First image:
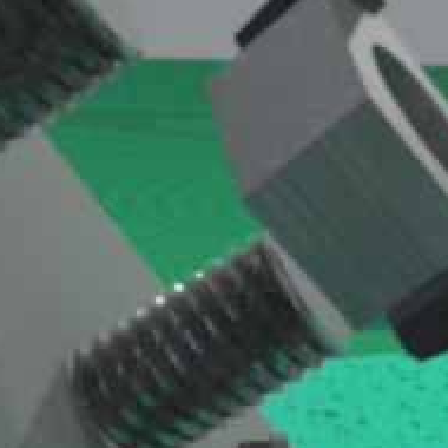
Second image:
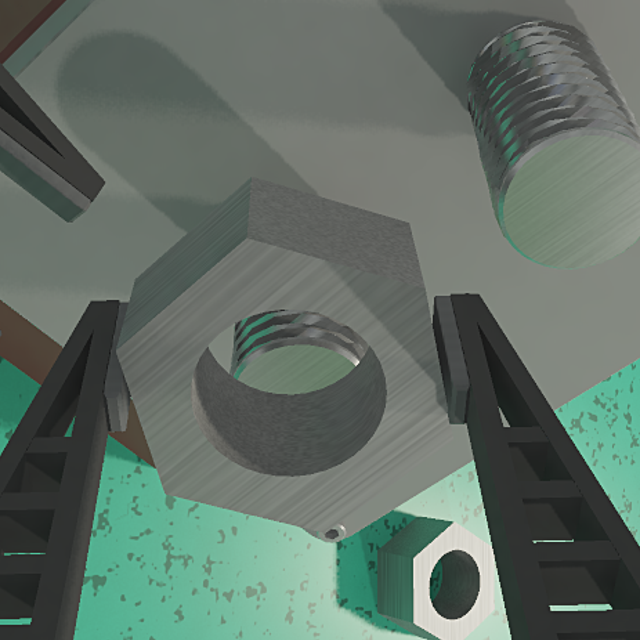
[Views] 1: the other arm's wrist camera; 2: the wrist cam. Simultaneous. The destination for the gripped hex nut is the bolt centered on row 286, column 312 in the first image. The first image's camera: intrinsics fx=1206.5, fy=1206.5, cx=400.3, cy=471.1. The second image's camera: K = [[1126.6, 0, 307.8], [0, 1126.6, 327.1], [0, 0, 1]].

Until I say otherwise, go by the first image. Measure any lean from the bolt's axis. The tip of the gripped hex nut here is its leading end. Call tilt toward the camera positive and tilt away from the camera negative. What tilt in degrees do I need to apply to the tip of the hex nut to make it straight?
+7.4°
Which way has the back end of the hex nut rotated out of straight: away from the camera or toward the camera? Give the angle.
Toward the camera, 7.4°
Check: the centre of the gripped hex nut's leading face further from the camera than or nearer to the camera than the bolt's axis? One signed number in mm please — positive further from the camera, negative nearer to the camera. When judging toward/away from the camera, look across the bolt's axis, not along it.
-21.4
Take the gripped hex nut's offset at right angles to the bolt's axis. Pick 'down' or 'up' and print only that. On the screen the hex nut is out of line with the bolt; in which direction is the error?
up
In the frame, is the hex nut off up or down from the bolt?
up
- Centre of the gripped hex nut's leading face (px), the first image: [313, 213]
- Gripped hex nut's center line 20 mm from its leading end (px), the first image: [428, 124]
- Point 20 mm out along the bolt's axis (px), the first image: [419, 218]
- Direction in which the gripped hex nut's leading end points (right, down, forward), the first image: [-0.78, 0.51, 0.36]
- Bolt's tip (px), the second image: [301, 398]
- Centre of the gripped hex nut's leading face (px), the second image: [288, 320]
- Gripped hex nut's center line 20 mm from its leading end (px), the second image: [288, 394]
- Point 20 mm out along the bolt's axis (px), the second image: [301, 486]
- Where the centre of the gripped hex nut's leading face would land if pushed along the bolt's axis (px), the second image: [289, 279]
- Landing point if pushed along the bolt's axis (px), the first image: [253, 252]
